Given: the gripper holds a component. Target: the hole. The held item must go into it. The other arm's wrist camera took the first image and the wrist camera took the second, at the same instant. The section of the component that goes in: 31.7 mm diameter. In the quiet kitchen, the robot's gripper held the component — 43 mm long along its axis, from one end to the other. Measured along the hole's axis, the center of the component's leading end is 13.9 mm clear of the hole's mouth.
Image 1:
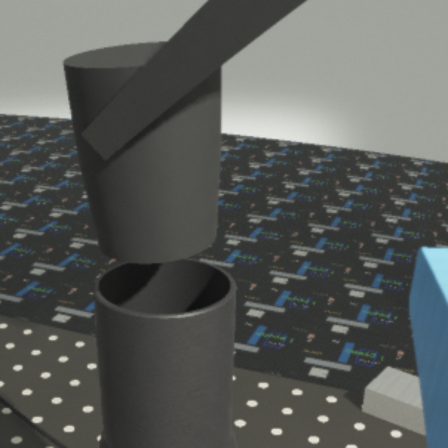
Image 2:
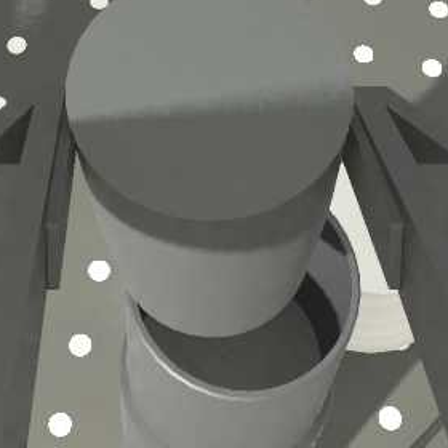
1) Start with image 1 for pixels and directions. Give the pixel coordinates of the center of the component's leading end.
(157, 238)
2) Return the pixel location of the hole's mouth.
(164, 283)
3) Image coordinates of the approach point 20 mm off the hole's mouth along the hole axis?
(164, 206)
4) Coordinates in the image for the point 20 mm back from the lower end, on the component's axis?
(149, 155)
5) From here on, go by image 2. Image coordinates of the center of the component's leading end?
(211, 241)
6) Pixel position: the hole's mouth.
(242, 278)
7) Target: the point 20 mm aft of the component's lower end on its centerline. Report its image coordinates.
(210, 176)
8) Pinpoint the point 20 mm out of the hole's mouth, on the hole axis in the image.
(251, 229)
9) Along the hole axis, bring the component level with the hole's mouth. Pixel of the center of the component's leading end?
(207, 274)
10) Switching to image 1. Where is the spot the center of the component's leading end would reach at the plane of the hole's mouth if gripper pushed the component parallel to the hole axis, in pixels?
(157, 292)
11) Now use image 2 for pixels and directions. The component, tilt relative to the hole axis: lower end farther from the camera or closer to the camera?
Closer
